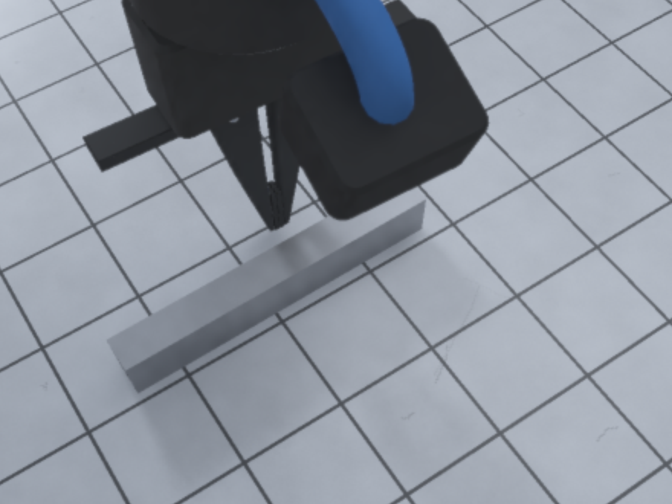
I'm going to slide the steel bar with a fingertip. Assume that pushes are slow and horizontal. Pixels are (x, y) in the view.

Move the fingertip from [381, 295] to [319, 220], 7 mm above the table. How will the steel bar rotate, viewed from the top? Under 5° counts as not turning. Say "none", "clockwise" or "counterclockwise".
counterclockwise
